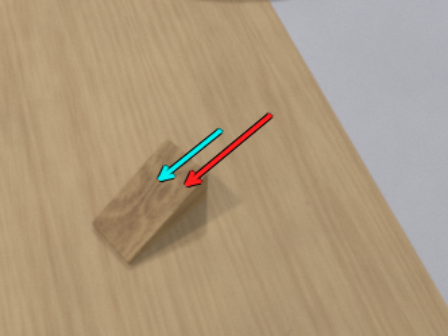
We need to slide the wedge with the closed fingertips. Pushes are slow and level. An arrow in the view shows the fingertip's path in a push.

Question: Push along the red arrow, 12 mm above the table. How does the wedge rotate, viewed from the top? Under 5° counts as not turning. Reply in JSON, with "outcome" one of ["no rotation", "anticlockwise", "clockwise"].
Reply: {"outcome": "clockwise"}
